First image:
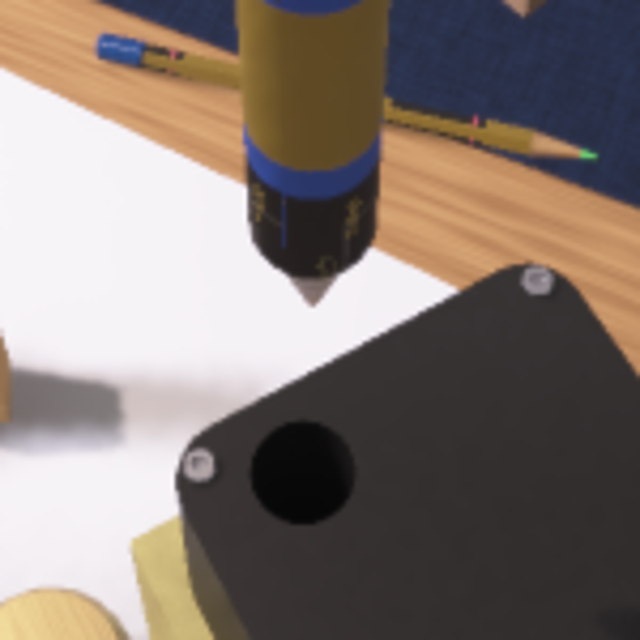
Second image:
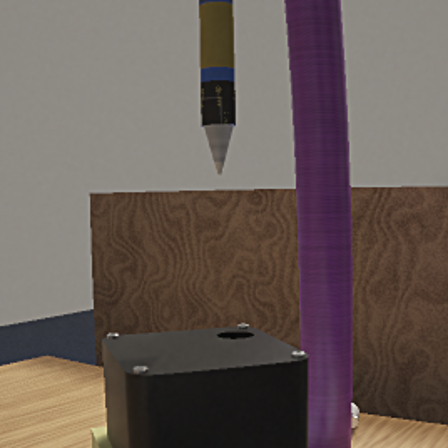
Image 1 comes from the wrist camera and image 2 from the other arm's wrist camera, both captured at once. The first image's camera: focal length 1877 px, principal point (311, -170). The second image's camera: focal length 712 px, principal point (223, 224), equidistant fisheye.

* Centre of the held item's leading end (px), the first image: (312, 301)
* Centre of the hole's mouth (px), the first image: (302, 472)
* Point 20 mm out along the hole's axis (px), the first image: (302, 422)
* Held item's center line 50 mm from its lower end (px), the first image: (312, 95)
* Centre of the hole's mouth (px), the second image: (235, 335)
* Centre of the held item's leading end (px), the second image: (219, 174)
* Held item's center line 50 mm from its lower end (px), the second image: (217, 63)
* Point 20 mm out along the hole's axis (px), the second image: (234, 291)
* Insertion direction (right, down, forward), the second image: [0.02, 1.00, 0.05]
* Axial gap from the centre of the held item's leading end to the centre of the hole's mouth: 72 mm
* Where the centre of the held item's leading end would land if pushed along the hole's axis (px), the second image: (222, 335)
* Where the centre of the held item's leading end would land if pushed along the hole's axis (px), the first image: (312, 505)

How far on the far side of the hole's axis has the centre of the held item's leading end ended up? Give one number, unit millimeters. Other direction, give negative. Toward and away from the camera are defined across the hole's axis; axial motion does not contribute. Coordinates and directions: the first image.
-5

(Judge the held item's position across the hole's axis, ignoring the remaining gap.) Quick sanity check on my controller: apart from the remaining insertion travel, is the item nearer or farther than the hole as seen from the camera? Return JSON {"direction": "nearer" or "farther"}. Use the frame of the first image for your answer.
{"direction": "nearer"}

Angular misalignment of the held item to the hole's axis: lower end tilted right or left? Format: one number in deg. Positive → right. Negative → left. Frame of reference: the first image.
0.0

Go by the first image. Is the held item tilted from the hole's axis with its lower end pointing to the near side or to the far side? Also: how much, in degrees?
0.0°

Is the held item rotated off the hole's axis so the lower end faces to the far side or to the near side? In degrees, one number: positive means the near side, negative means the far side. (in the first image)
0.0
